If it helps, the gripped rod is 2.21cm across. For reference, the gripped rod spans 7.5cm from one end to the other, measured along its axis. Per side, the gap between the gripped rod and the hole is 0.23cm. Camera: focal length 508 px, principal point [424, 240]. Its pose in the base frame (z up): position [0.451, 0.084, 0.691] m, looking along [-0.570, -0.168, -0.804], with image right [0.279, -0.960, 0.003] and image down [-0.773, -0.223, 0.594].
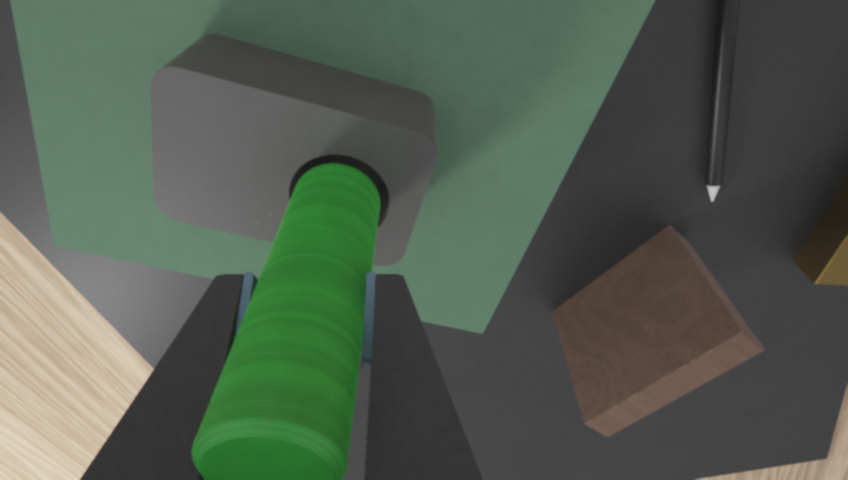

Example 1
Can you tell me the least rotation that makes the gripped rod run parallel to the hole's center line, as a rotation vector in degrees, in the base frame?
[0, 0, 0]
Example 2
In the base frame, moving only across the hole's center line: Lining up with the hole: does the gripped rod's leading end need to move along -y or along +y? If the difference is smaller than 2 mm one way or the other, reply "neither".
neither
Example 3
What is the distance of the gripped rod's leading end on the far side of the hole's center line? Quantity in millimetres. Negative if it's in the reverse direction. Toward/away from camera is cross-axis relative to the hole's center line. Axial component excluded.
-2.0
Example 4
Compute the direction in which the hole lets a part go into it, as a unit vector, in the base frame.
[0.00, 0.00, -1.00]
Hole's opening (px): [339, 199]
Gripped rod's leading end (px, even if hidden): [338, 198]
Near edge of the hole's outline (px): [350, 156]
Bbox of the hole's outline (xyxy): [288, 154, 389, 239]
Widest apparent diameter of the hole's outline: 101 px
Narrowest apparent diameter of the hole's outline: 84 px
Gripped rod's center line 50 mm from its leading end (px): [301, 343]
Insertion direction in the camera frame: [0.00, -0.59, 0.80]
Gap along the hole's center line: 2.5 mm
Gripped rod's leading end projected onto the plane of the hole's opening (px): [339, 193]
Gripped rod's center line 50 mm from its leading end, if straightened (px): [301, 343]
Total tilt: 0°
